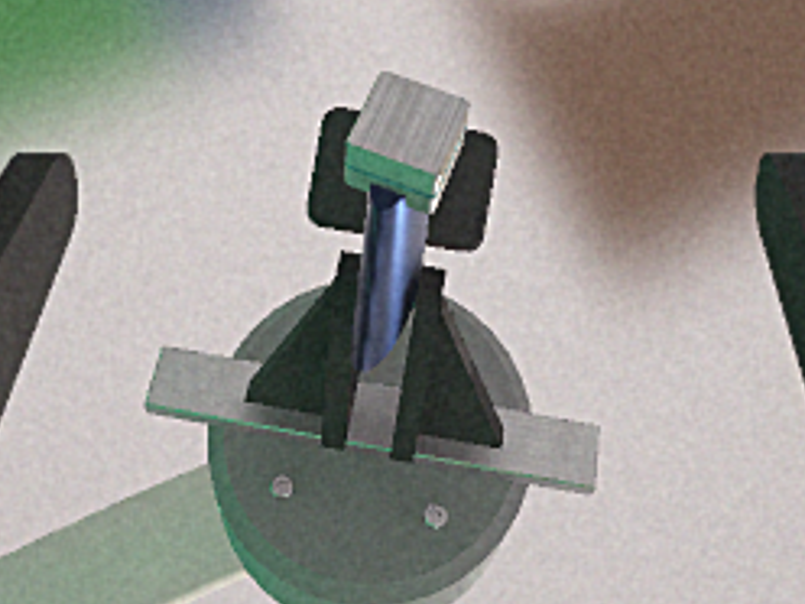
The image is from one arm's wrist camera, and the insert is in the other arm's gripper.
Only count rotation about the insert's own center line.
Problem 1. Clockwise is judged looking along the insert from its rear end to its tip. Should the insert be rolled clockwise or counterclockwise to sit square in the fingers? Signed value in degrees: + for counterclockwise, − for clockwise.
-11
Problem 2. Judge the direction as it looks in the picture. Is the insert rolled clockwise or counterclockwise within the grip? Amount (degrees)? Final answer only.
11° clockwise
